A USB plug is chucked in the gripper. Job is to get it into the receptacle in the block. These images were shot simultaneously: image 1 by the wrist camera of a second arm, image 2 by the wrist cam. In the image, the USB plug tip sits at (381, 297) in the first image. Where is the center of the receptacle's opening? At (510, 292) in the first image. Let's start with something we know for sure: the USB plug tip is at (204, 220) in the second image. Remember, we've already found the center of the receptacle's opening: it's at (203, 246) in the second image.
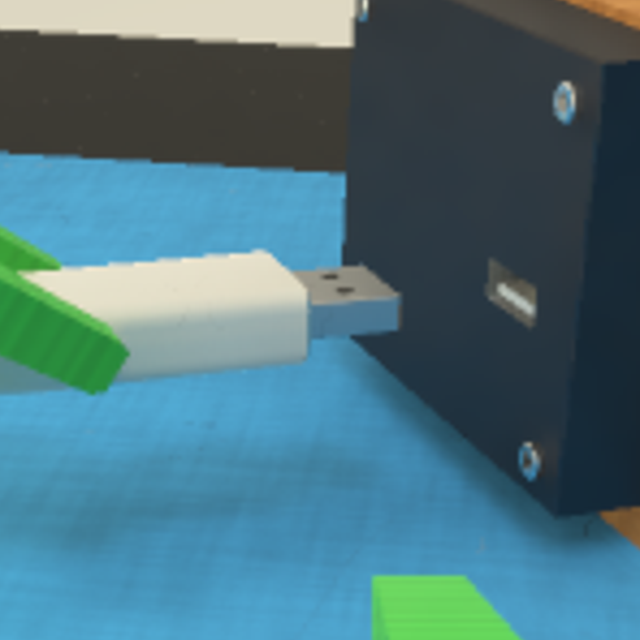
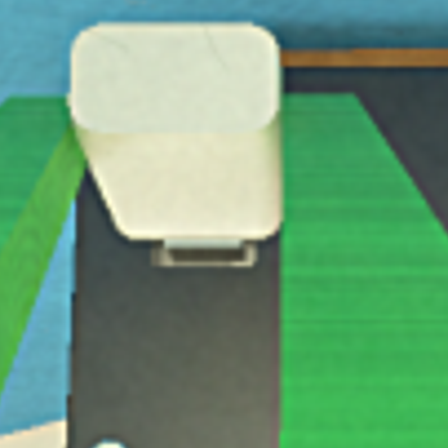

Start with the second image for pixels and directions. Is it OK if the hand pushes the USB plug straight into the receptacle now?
Not yet. Shift the USB plug 1.4 mm left and 0.5 mm up in the image. Then guide it straight in.

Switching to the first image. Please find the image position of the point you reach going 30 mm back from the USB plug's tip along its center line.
(139, 321)

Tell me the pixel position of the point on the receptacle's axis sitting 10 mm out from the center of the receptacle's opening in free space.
(436, 300)

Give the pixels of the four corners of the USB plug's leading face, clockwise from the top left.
(363, 264), (401, 295), (399, 331), (362, 299)

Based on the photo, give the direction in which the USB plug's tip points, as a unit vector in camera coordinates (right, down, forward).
[0.95, -0.14, 0.30]

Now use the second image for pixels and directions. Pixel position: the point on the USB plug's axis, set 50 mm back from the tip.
(174, 81)

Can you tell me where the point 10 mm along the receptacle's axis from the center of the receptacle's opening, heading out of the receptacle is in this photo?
(197, 229)

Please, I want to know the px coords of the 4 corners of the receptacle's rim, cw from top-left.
(152, 225), (254, 225), (254, 266), (151, 266)

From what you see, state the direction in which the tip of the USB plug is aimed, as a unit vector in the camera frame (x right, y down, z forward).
[0.00, 0.31, 0.95]

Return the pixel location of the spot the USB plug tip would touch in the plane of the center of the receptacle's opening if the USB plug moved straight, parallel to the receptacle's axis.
(214, 250)

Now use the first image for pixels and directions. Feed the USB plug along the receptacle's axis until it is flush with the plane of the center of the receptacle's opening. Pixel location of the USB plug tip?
(506, 285)
